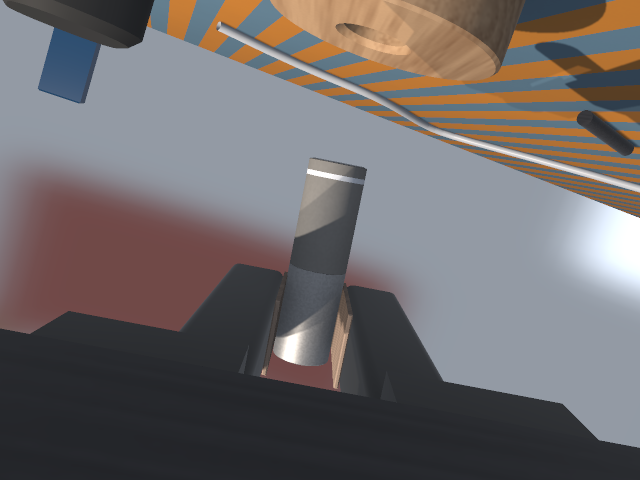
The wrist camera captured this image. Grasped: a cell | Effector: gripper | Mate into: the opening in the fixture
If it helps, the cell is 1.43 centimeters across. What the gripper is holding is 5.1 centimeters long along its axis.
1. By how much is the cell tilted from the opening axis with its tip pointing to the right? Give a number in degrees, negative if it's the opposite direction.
-8
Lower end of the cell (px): (338, 162)
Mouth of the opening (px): (373, 39)
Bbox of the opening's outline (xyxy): [341, 26, 404, 52]
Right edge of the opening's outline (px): (404, 50)
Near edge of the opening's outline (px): (375, 31)
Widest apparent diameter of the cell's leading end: 58 px
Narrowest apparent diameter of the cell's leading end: 0 px
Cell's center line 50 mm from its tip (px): (300, 355)
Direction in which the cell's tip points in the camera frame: [0.19, -0.97, -0.13]

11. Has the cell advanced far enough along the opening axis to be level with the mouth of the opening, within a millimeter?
No
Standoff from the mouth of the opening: 3.02 cm
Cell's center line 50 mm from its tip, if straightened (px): (274, 349)
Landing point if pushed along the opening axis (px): (380, 41)
